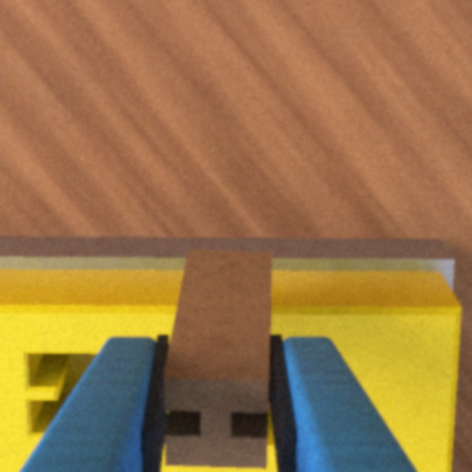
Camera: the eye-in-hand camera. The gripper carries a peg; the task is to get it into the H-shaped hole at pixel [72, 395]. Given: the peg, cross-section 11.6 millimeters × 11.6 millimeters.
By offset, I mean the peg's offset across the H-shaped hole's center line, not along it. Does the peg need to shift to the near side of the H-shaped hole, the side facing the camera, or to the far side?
far
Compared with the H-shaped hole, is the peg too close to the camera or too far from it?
Too close
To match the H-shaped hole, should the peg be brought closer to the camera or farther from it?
Farther
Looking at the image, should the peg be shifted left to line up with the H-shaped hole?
Yes
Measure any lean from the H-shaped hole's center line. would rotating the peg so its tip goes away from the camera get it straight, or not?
yes
